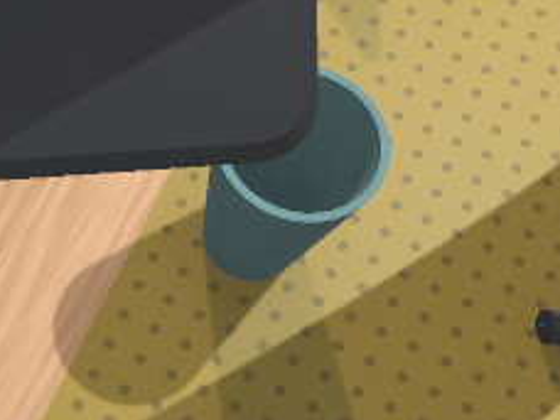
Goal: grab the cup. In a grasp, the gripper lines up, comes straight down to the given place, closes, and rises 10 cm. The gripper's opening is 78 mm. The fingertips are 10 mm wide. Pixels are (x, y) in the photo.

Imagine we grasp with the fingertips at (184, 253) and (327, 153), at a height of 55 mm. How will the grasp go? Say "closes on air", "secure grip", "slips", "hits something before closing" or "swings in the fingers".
hits something before closing
